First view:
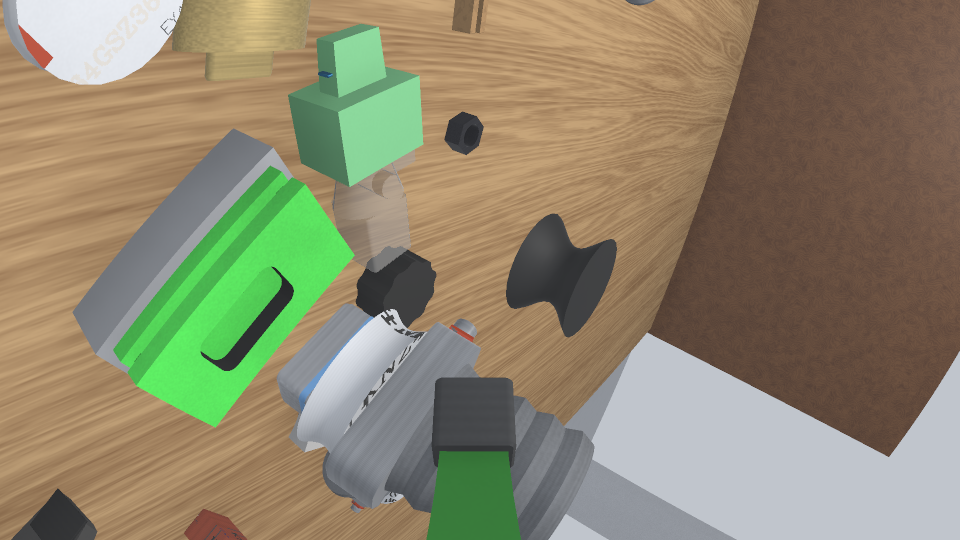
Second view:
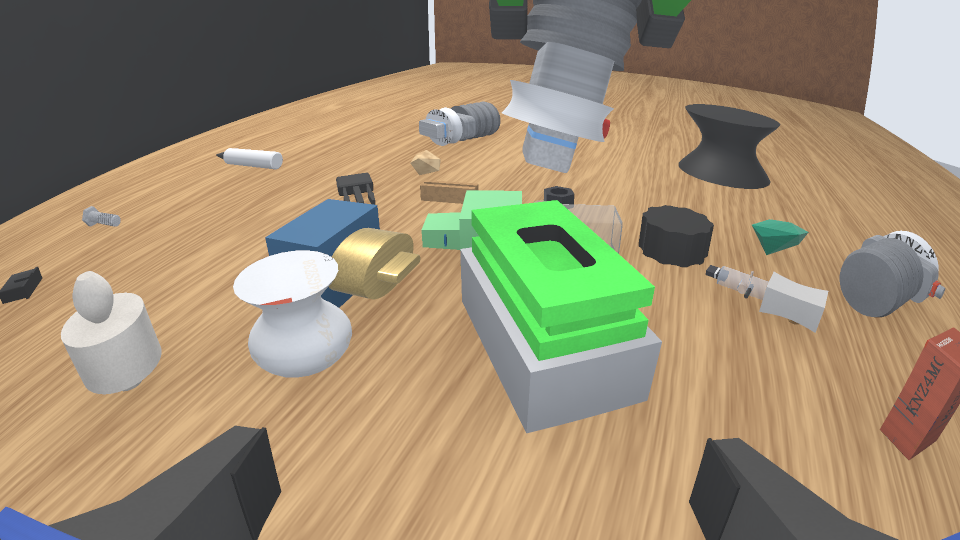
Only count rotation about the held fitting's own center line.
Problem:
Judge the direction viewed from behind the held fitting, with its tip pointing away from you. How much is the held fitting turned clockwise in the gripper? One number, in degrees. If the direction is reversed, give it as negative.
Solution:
-2
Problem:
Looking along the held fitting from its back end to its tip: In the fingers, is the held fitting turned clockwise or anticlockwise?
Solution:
Anticlockwise
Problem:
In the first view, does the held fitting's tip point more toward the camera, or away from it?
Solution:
Away
